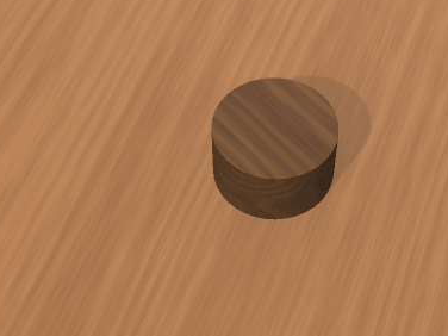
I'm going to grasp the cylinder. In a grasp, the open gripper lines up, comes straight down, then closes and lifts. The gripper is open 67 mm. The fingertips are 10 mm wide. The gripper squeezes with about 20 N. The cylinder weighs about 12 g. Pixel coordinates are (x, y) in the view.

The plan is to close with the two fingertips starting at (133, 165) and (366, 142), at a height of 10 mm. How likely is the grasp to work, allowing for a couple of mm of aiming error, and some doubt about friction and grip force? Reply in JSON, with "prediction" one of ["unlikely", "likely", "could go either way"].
{"prediction": "likely"}
